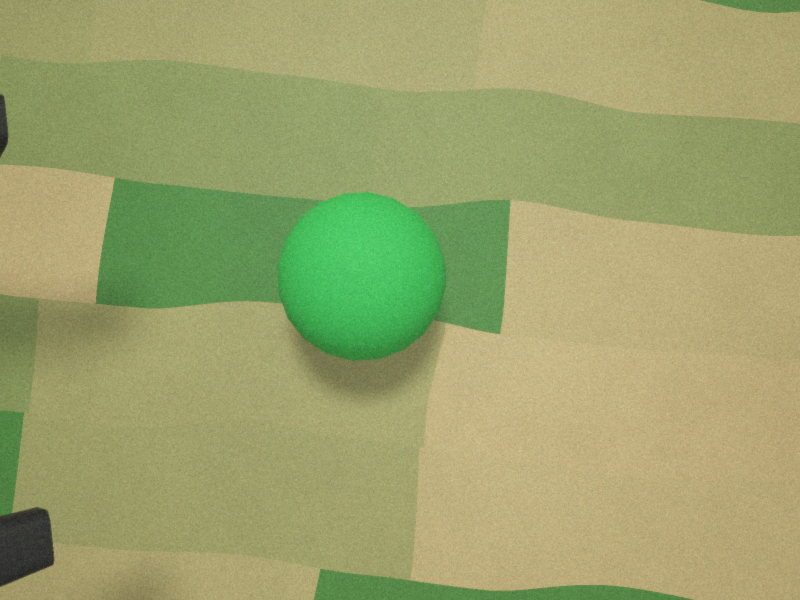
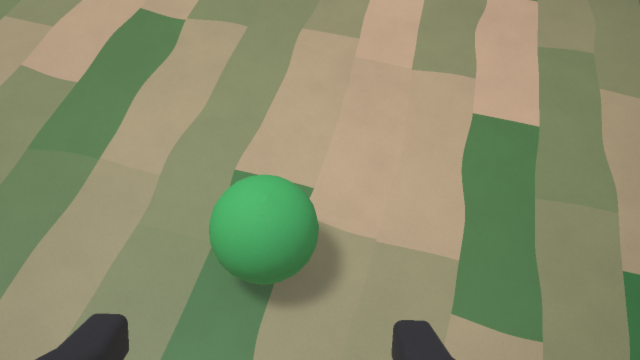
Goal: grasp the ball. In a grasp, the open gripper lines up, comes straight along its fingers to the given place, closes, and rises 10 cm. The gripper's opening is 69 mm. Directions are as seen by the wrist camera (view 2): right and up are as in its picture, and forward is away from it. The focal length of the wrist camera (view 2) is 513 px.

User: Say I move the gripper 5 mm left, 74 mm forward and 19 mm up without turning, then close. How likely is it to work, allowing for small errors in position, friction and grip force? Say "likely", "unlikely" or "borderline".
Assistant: likely
